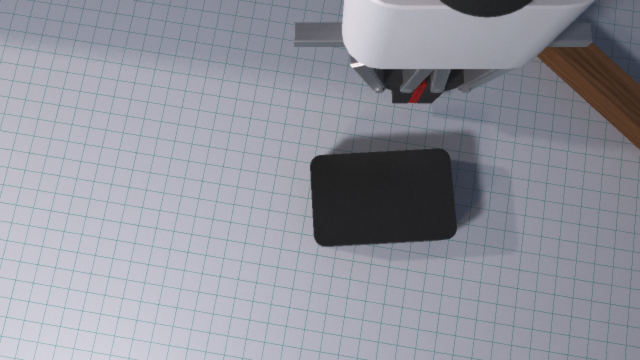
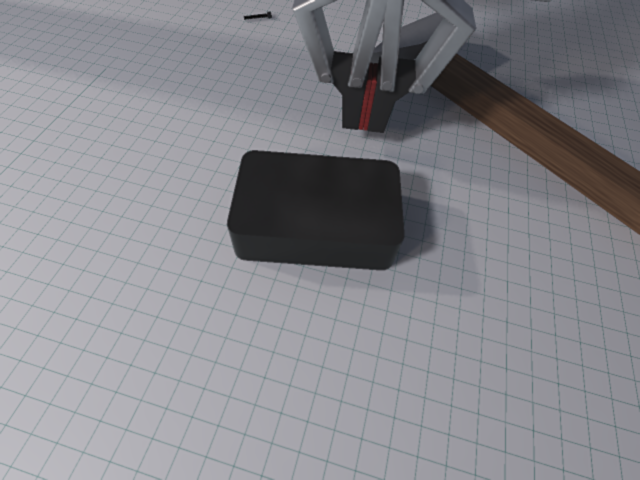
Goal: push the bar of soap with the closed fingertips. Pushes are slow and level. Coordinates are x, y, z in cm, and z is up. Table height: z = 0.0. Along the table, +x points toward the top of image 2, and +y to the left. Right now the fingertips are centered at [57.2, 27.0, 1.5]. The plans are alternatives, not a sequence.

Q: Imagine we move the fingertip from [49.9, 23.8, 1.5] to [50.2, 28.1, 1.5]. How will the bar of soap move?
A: It slides, and turns clockwise by about 5° (seen from above).

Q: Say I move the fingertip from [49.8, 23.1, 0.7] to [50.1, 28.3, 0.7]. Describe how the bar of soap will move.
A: It slides, and turns clockwise by about 10° (seen from above).

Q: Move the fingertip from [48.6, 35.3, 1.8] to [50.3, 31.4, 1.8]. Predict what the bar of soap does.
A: It slides along with almost no turn.

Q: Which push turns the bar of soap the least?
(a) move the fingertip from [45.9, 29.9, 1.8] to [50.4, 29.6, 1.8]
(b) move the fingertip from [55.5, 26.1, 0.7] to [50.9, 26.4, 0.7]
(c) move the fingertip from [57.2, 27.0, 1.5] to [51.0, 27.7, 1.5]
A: (a)

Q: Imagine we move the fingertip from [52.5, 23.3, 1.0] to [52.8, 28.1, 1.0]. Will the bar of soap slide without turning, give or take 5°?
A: No

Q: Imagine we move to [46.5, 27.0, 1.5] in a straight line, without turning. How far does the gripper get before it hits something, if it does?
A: About 2.8 cm
